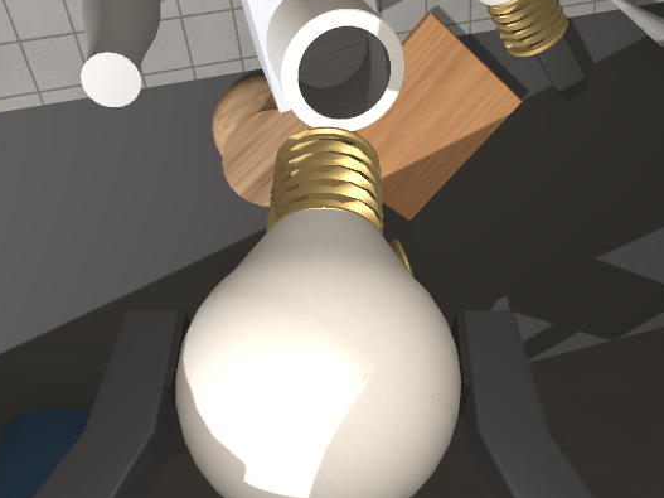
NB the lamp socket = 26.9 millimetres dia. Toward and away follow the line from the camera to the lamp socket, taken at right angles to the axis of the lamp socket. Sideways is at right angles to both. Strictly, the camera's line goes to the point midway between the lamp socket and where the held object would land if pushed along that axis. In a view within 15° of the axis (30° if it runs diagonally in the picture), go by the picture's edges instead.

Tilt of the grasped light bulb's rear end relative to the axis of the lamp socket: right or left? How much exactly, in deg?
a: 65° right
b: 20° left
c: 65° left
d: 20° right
b

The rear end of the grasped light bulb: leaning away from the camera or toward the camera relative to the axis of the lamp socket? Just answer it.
Away

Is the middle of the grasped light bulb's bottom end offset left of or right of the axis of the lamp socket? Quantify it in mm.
15.4 mm left

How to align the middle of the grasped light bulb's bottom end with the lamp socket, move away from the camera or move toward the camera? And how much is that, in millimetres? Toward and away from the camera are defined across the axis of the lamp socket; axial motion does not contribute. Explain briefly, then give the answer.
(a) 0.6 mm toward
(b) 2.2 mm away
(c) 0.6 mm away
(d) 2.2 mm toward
Leading end at (327, 164), lamp socket at (344, 74)
Gap along the axis ≈ 34.9 mm
Pushed straight in, it lands at (301, 108)
Its miss has a component of 7.3 px away from the camera
Scale that way ≈ 3.32 px/mm
Offset = 7.3 / 3.32 = 2.2 mm
Final answer: d
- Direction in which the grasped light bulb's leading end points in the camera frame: [0.00, -0.77, 0.63]
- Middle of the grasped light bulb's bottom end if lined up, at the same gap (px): (379, 125)
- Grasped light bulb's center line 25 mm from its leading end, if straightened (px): (353, 218)
